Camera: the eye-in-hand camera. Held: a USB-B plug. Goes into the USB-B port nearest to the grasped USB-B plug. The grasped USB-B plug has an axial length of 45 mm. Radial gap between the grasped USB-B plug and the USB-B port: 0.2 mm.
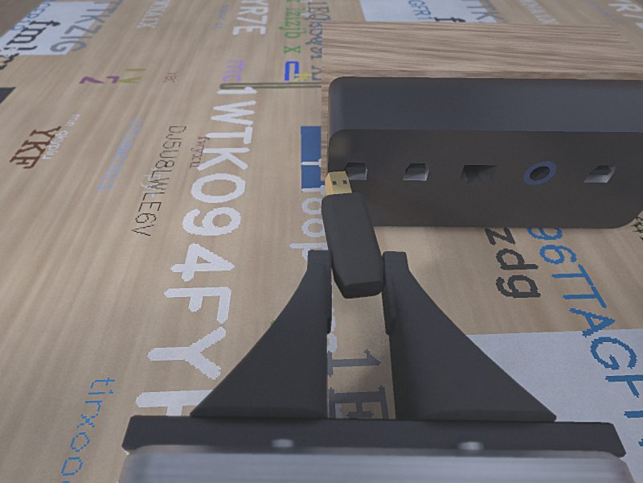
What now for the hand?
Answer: Tilt the USB-B plug's tail end 8 degrees left and 3 degrees toward the camera, pivoting on its tip. Move the USB-B plug 6.8 mm right and 0.7 mm away from the camera. Then slide it straight in.
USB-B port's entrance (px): x=355, y=171
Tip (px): x=336, y=179
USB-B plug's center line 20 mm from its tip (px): x=346, y=221
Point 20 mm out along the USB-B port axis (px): x=358, y=211
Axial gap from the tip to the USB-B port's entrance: 4.4 mm
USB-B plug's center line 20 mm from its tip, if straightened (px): x=337, y=221
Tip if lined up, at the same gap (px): x=355, y=179
